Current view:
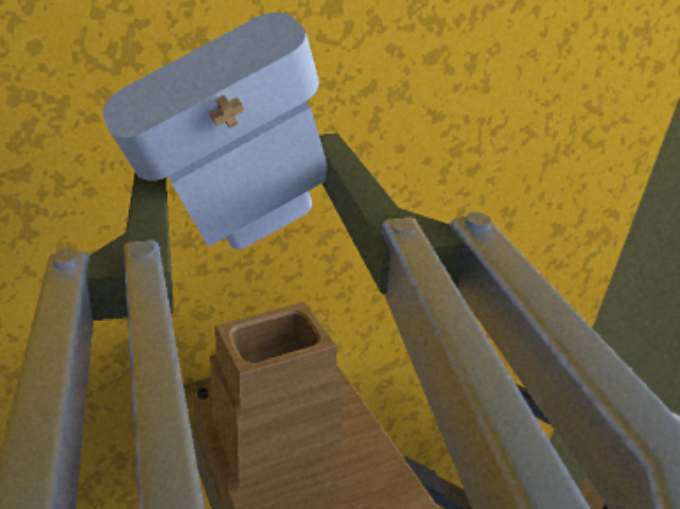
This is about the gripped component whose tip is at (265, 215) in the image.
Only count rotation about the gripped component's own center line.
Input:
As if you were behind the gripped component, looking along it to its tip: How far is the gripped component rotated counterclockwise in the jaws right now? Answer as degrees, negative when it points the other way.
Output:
16.4

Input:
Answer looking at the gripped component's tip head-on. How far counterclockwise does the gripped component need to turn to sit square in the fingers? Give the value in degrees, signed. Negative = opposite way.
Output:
16.4

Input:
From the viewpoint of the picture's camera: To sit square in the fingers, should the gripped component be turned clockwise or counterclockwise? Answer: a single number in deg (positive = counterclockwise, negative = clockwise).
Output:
-16.4

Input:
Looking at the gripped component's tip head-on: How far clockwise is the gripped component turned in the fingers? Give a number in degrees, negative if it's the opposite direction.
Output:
16.4
